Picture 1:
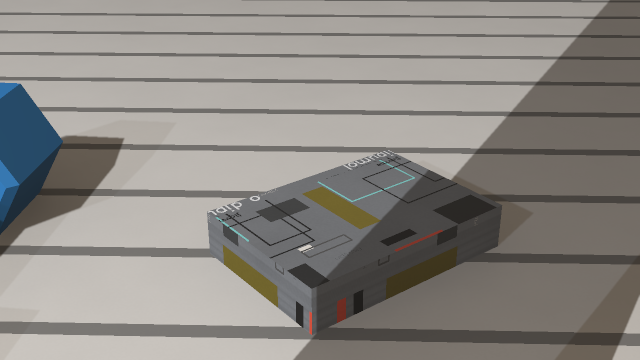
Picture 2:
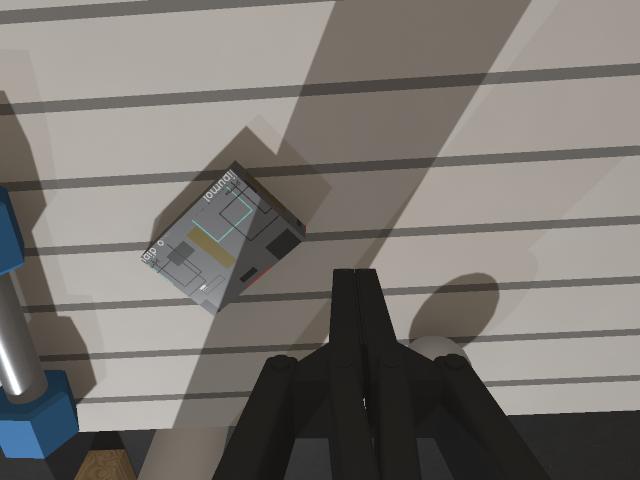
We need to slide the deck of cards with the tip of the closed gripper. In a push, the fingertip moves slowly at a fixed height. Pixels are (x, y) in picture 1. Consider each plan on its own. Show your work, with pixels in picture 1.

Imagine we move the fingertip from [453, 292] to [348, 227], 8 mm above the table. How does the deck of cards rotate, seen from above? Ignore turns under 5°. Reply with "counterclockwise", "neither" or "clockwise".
Center of mass: [355, 229]
Looking along the push, its line passes 1 mm left of the center of mass.
That leaves almost no lever to turn it.
Answer: neither

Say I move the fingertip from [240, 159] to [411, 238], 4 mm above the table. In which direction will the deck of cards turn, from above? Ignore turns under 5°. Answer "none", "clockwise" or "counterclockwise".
Center of mass: [355, 229]
Looking along the push, its line passes 14 mm left of the center of mass.
Pushing on the left turns it clockwise.
Answer: clockwise
